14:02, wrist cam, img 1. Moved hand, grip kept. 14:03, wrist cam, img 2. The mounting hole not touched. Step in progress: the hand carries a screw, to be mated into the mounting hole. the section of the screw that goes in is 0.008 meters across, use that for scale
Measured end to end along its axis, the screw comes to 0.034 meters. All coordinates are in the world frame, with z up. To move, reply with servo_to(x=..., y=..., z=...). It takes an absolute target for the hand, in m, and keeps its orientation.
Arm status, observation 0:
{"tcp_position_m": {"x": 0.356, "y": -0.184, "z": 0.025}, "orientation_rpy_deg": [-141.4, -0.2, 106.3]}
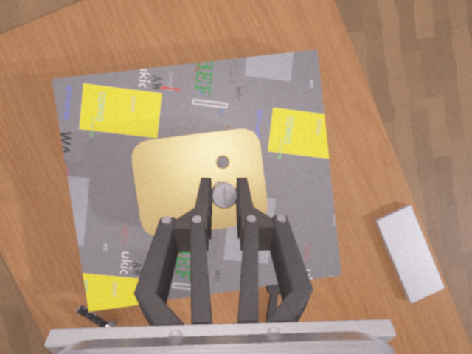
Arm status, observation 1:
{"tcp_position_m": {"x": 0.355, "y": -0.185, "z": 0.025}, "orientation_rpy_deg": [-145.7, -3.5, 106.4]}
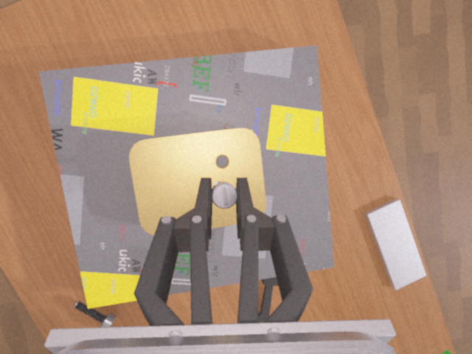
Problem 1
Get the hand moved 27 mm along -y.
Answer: servo_to(x=0.355, y=-0.212, z=0.025)
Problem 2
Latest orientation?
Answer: [-145.7, -3.5, 106.4]
